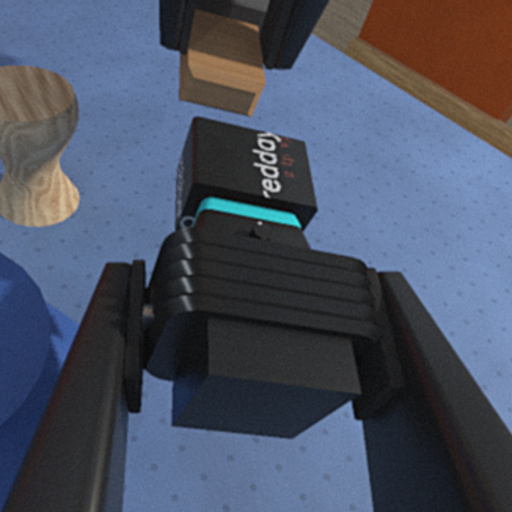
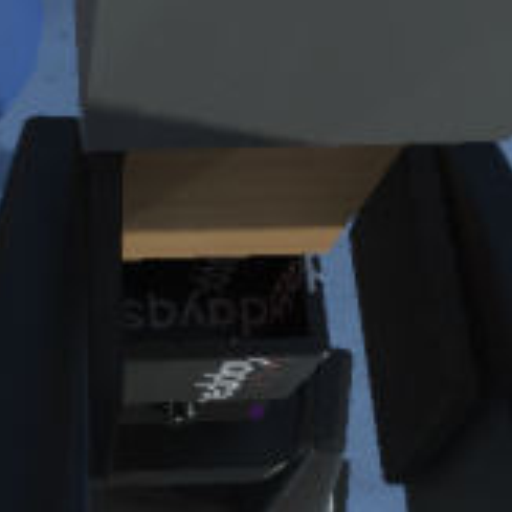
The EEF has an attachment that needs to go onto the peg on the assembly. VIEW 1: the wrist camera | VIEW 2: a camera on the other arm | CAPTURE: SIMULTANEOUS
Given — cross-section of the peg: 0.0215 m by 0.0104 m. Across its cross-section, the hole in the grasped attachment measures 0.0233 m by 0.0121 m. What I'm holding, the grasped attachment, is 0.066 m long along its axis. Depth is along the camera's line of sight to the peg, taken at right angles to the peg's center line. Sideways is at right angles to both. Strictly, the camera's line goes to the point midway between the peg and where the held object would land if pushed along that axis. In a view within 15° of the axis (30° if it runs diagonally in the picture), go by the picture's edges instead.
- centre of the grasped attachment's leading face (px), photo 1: (238, 157)
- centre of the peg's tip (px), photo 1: (221, 96)
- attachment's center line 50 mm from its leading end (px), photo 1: (251, 332)
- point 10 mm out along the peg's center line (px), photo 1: (222, 119)
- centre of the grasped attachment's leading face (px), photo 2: (209, 292)
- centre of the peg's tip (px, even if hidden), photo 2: (209, 214)
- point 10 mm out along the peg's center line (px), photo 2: (195, 249)
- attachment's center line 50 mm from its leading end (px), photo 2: (161, 389)
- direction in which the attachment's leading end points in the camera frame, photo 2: [0.03, -0.34, -0.94]
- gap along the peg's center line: 24 mm
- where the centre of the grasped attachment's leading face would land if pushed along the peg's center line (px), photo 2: (245, 216)
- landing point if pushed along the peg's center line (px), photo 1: (234, 98)

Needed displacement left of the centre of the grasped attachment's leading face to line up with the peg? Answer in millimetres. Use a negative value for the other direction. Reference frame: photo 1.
3

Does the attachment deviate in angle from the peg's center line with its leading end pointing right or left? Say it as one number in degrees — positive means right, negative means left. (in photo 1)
0

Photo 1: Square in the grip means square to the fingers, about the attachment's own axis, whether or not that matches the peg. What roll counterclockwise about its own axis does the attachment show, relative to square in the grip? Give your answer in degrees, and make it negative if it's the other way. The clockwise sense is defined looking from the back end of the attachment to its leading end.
-12

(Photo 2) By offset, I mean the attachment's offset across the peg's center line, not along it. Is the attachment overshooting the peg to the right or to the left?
right

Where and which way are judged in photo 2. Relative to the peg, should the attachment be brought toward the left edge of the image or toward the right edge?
It should be brought toward the left edge.
